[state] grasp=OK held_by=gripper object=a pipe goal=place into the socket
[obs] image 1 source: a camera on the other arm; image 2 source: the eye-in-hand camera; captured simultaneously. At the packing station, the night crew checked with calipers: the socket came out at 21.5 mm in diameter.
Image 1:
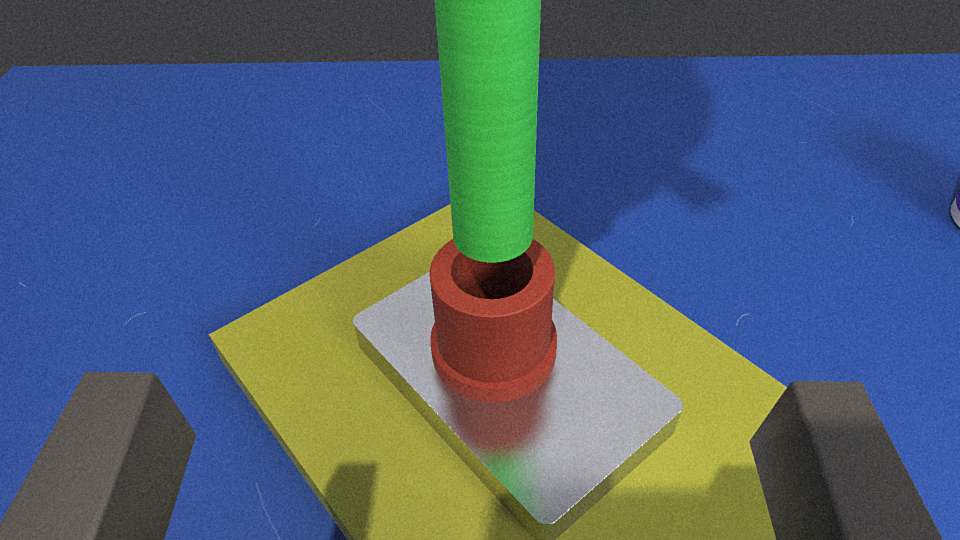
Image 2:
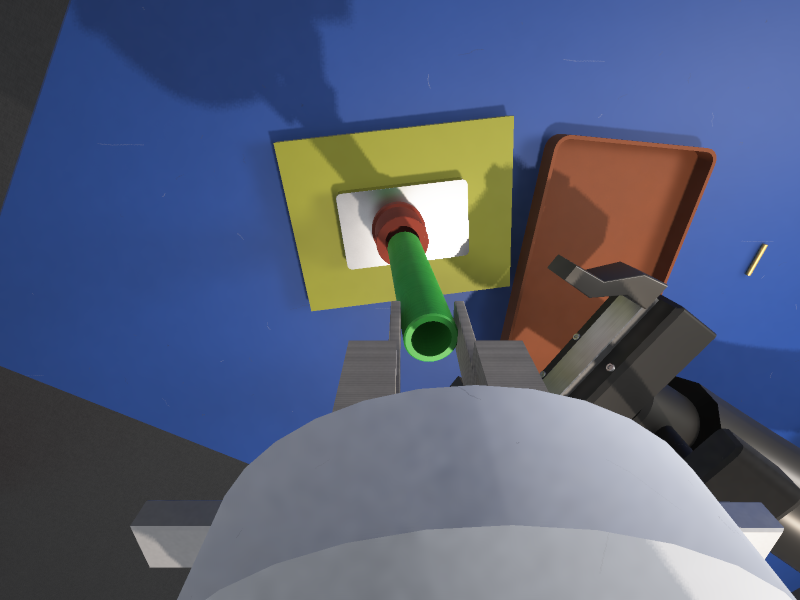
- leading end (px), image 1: (492, 234)
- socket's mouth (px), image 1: (492, 268)
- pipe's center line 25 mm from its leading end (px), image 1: (491, 150)
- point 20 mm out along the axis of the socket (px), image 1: (490, 209)
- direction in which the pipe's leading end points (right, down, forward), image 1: [0.03, 0.71, 0.71]
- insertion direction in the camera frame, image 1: [0.03, 0.71, 0.71]
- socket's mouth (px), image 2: (402, 243)
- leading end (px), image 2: (404, 248)
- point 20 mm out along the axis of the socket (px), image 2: (405, 253)
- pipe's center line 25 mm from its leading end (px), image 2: (408, 262)
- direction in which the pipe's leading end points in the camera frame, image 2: [-0.08, -0.43, 0.90]
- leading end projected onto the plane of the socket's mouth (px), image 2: (402, 242)
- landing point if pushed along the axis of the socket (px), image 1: (493, 268)
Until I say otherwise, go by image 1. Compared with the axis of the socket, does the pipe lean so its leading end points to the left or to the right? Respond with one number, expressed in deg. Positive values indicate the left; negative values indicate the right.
0.0
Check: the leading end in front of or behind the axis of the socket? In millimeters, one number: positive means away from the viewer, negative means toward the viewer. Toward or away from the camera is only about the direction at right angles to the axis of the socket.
+0.3
